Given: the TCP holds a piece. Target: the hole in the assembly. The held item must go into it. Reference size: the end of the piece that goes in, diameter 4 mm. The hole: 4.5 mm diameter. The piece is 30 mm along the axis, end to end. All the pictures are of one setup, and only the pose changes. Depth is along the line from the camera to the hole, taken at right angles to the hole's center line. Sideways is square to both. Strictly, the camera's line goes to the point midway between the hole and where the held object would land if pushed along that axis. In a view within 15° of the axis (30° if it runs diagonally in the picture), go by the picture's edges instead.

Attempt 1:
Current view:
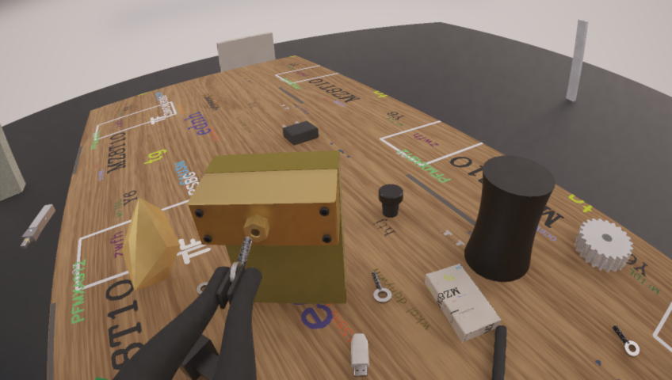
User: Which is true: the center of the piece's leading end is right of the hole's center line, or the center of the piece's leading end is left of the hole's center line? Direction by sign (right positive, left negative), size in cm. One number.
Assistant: -0.22
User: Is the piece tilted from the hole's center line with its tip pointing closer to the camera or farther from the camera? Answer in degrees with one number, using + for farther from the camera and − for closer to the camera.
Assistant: -1
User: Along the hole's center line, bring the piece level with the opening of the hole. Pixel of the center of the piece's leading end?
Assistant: (250, 232)

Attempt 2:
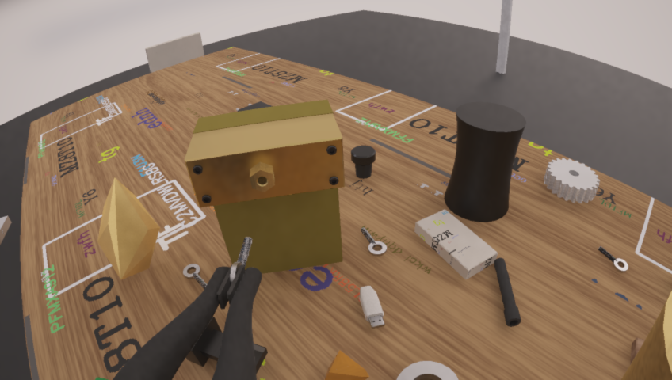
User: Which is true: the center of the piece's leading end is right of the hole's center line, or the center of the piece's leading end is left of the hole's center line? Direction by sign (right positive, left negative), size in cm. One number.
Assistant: -0.62
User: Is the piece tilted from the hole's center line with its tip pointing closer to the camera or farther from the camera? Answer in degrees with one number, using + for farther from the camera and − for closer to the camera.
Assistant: -3
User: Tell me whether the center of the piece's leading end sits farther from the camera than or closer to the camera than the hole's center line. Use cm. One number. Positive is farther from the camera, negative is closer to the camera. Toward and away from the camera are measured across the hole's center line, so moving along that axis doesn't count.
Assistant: +2.48
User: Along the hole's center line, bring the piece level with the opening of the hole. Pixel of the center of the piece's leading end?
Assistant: (248, 224)

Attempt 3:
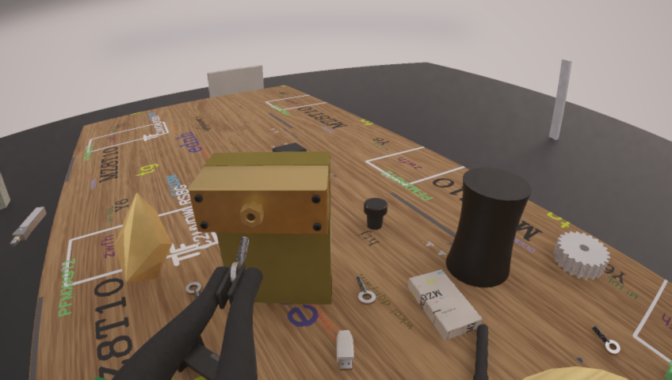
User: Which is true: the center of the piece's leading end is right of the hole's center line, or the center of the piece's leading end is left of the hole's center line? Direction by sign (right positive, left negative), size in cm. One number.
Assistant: +0.11
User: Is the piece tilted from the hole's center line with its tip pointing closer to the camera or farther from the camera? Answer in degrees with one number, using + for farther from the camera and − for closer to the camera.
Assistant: -6
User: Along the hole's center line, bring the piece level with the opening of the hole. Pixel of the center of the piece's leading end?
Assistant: (252, 217)

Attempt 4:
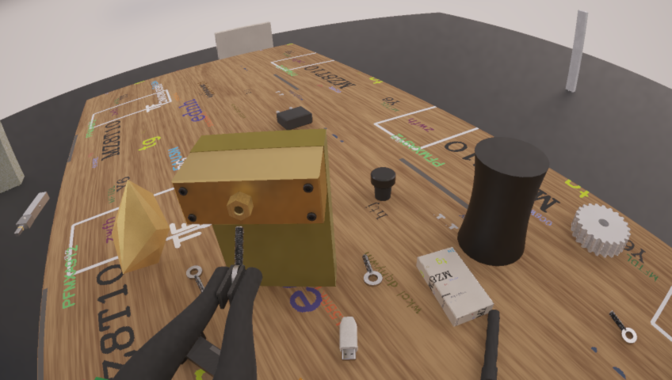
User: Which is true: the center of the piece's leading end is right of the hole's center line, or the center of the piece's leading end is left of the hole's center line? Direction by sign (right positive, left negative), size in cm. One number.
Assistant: +0.32
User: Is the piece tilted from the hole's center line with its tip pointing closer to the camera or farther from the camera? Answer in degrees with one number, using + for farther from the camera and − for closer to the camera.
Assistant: -29
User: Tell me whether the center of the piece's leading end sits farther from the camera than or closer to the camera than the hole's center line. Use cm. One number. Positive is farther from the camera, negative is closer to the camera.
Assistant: -0.19
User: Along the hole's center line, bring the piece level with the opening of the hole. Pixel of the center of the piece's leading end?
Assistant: (245, 210)

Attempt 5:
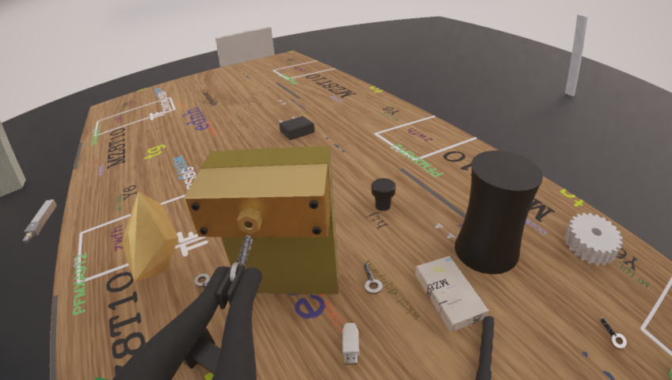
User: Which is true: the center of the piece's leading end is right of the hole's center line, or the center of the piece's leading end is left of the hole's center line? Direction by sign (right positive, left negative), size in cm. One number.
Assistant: +0.21
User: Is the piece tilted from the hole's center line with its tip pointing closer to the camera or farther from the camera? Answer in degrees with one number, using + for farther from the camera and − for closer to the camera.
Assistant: -3
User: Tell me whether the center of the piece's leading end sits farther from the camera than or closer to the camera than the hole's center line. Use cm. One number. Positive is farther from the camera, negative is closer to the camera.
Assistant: -0.53
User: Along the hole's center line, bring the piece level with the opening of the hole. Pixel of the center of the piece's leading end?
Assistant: (254, 219)

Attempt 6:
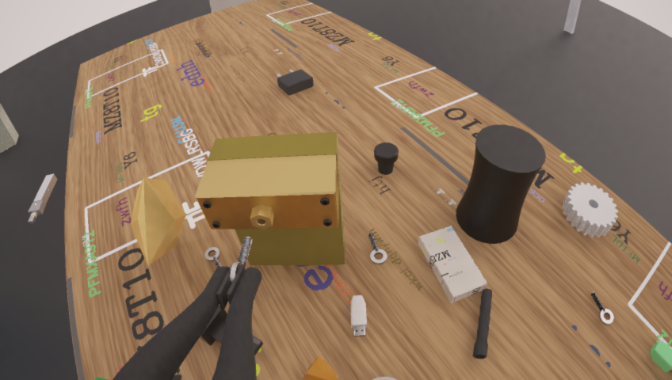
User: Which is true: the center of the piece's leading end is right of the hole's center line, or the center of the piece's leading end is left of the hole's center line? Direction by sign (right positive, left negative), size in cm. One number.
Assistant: -0.46
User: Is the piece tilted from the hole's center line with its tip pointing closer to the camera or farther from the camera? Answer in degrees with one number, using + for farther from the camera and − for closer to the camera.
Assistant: +9
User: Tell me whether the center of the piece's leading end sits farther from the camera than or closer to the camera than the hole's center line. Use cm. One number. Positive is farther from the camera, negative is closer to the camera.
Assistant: -0.85
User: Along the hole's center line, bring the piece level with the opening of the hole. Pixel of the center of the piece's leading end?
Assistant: (254, 210)

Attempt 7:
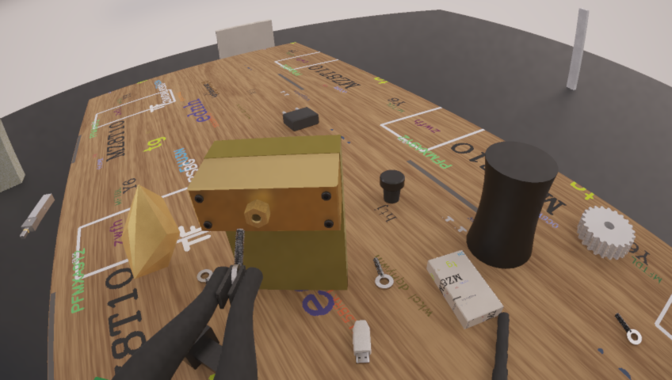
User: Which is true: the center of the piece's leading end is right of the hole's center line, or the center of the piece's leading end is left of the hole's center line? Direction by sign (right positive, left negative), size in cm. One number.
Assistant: -0.51
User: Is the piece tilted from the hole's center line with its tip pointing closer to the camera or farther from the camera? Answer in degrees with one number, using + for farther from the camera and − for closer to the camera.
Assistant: -18
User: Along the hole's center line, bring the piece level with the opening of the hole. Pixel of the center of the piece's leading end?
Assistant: (245, 216)
